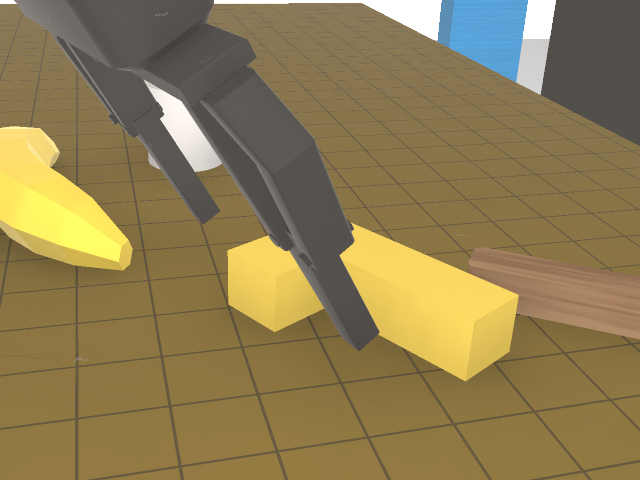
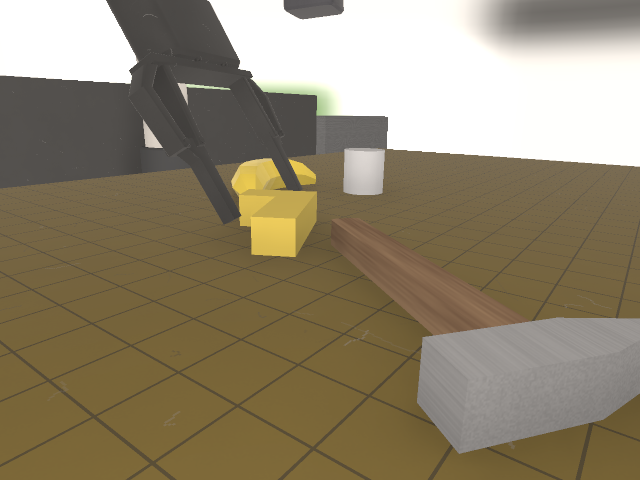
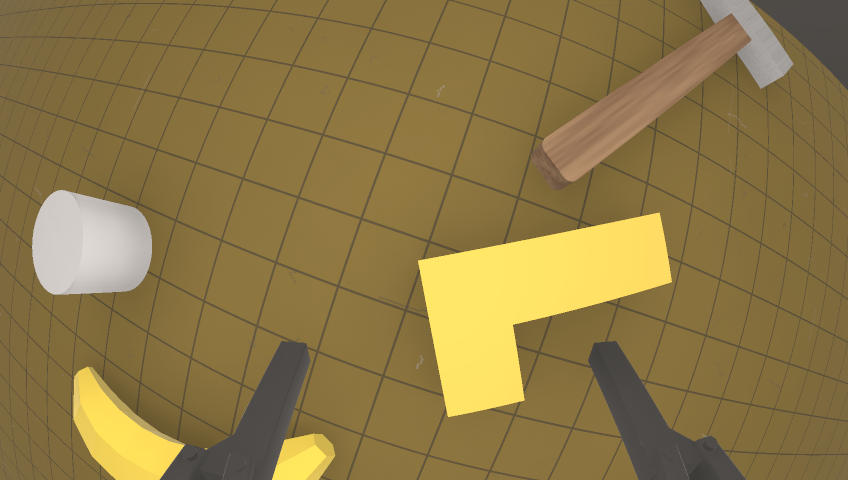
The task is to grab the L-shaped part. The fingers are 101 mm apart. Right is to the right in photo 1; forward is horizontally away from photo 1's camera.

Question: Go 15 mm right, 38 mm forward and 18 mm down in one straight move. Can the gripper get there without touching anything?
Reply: No.
